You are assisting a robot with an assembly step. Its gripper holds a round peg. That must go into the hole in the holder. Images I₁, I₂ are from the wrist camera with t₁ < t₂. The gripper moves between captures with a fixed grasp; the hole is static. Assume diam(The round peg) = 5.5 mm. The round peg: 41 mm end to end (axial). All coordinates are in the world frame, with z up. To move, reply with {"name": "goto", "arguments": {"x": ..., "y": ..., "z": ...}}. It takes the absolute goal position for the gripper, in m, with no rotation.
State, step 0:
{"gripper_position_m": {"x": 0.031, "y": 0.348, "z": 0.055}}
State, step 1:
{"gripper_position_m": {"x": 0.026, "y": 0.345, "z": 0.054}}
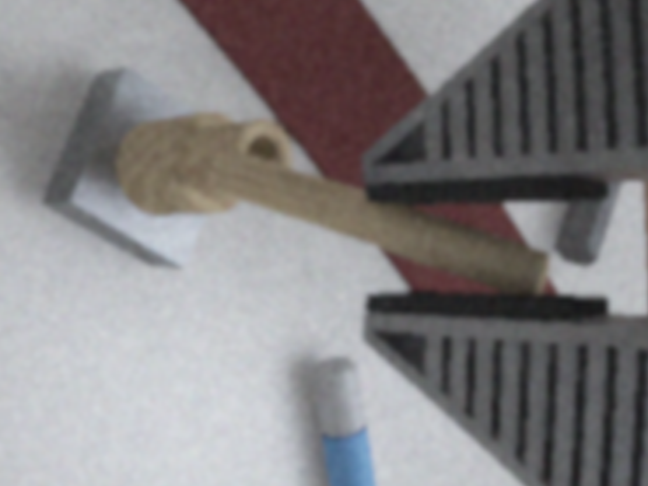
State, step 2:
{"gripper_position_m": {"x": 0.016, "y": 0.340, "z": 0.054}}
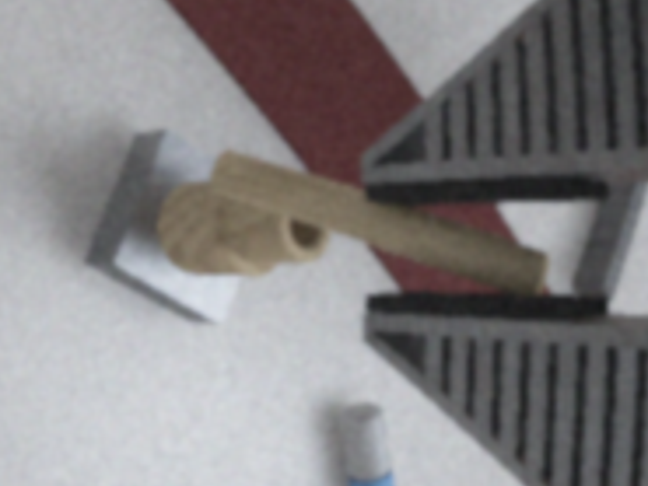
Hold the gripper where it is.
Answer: {"name": "goto", "arguments": {"x": 0.016, "y": 0.340, "z": 0.054}}
